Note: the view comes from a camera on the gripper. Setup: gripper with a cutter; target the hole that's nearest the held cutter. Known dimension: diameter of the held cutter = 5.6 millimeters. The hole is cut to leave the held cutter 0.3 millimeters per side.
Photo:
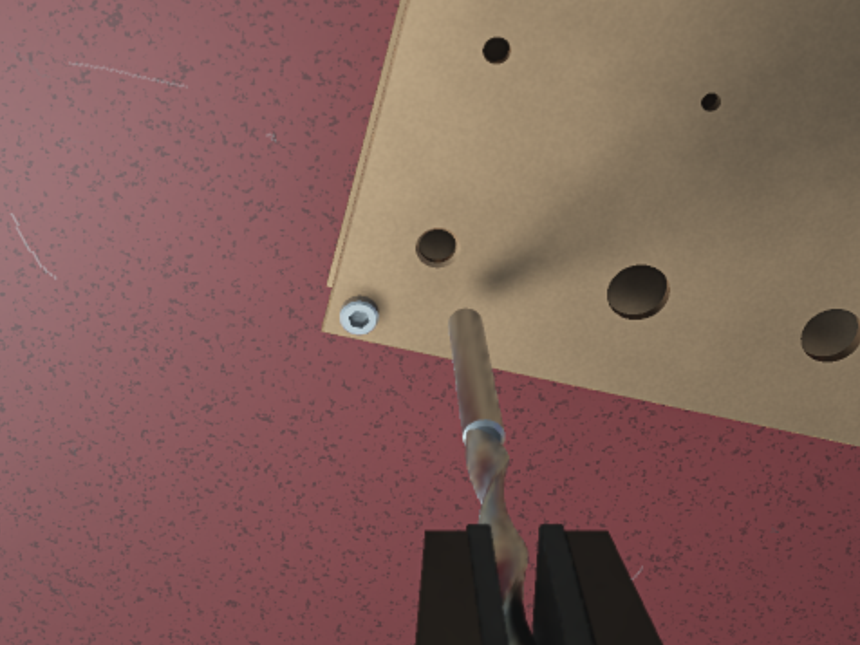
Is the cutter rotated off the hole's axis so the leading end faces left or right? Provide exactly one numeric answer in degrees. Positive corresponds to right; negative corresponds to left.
0
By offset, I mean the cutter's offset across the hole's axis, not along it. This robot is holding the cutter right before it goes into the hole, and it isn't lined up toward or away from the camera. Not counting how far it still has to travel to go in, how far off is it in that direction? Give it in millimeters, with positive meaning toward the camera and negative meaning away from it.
-10.1 mm
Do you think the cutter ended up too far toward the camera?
No
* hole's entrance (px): [438, 247]
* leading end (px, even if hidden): [465, 321]
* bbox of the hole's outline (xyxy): [419, 231, 456, 264]
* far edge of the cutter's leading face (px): [466, 333]
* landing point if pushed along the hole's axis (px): [461, 298]
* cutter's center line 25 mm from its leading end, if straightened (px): [483, 432]
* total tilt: 0 degrees
